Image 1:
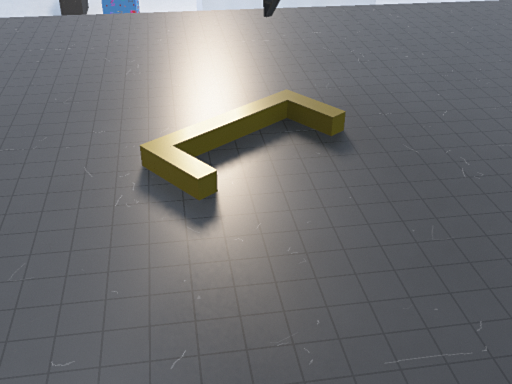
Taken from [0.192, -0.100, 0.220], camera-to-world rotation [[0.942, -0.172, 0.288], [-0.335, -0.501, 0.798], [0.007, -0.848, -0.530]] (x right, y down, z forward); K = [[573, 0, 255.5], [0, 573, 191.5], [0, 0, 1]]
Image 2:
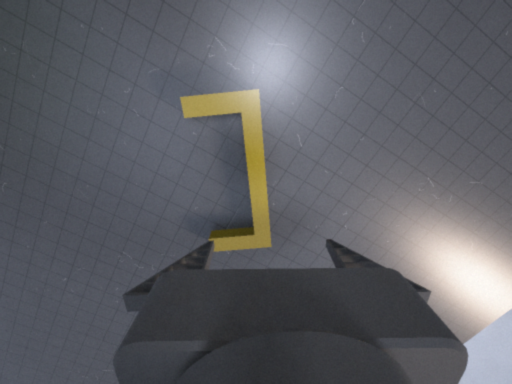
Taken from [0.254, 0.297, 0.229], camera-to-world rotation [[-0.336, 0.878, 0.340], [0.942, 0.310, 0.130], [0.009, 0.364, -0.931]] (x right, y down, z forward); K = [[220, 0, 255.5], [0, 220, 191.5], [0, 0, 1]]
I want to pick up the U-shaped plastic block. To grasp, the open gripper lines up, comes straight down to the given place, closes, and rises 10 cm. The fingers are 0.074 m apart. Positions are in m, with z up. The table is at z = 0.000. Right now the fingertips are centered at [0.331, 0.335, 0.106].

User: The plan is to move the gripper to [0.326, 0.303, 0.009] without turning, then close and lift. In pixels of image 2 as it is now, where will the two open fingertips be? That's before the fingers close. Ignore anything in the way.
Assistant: [201, 177] and [272, 176]

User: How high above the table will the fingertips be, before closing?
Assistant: 0.009 m

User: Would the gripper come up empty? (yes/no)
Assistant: no

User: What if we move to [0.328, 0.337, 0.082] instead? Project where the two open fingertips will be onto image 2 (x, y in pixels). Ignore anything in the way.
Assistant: [223, 222] and [320, 221]

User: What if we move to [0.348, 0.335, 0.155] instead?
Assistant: [187, 330] and [341, 328]

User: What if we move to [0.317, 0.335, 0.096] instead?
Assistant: [222, 219] and [329, 218]

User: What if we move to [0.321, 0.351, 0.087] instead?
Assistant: [243, 224] and [343, 223]
